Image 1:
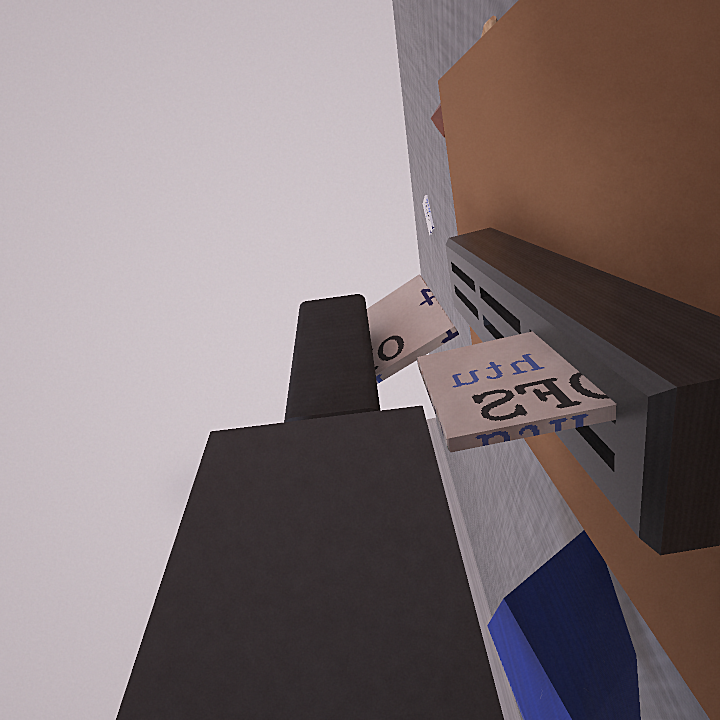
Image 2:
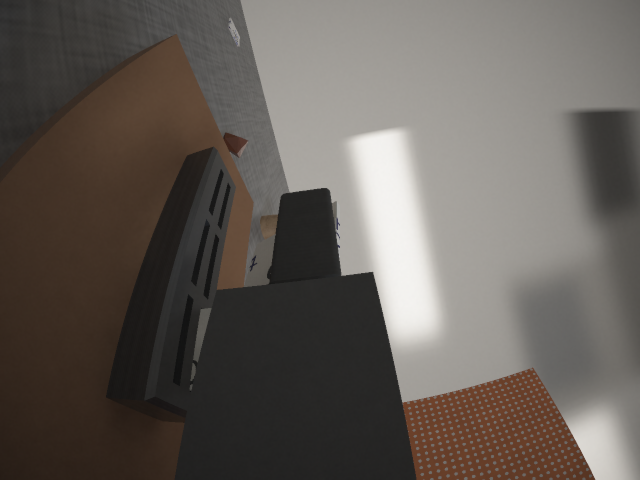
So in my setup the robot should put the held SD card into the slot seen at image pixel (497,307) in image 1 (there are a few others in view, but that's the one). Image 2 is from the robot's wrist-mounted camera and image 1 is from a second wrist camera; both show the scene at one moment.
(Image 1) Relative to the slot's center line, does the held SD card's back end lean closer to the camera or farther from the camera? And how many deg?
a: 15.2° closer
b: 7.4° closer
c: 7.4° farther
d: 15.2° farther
c
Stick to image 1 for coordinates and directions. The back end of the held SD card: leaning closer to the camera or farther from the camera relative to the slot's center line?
Farther
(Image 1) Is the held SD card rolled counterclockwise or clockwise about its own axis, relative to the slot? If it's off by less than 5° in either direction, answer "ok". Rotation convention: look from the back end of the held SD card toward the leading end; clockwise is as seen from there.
Clockwise
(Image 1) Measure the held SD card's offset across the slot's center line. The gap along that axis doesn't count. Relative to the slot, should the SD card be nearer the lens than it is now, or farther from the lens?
Farther
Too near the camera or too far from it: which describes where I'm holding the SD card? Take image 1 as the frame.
Too near the camera.
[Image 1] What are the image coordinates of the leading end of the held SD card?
[437, 300]
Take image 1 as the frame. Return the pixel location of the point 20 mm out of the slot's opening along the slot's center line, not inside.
[401, 329]
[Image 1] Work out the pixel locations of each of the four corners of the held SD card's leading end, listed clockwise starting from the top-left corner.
[419, 273], [454, 326], [459, 334], [424, 280]
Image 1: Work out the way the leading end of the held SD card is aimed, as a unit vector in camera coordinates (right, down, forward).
[0.82, -0.52, -0.24]
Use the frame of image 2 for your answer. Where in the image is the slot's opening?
[211, 264]
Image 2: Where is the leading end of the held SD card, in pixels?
[251, 270]
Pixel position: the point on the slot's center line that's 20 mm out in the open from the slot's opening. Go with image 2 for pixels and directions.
[270, 252]
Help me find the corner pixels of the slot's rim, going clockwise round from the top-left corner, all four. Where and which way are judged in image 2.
[215, 233], [219, 238], [208, 300], [203, 294]
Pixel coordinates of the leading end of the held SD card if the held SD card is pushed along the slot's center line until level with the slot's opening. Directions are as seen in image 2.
[217, 276]
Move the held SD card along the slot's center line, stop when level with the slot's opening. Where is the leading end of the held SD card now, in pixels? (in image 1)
[497, 286]
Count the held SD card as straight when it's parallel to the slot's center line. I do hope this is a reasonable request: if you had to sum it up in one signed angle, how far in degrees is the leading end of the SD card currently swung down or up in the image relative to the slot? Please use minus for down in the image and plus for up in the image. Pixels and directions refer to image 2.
-13.6°
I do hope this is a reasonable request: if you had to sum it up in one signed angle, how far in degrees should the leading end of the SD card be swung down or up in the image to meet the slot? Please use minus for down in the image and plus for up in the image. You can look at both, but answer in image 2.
+13.6°
